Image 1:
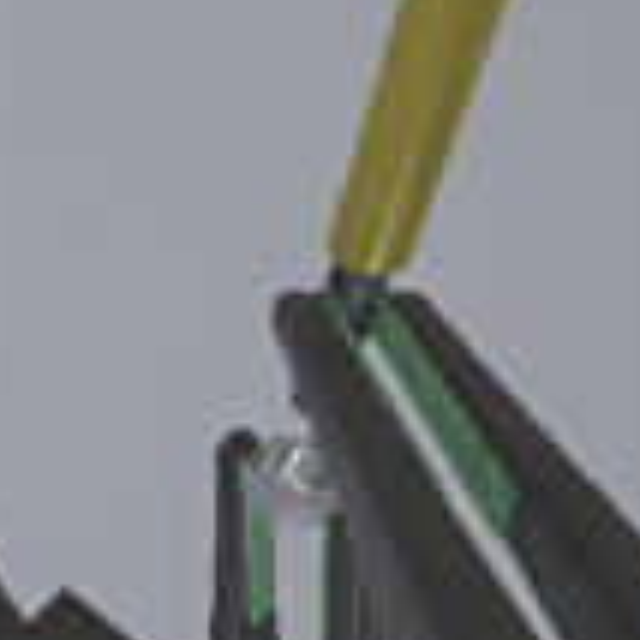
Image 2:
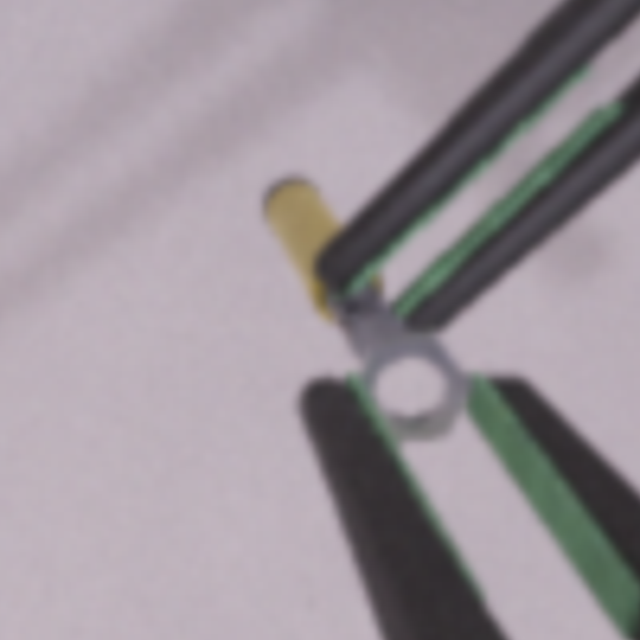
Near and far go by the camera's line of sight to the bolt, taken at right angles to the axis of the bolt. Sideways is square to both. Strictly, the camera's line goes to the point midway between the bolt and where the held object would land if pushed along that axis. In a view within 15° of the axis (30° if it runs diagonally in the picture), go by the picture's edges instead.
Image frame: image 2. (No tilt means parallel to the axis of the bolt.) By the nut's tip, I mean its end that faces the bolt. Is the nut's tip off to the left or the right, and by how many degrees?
The right, 9°
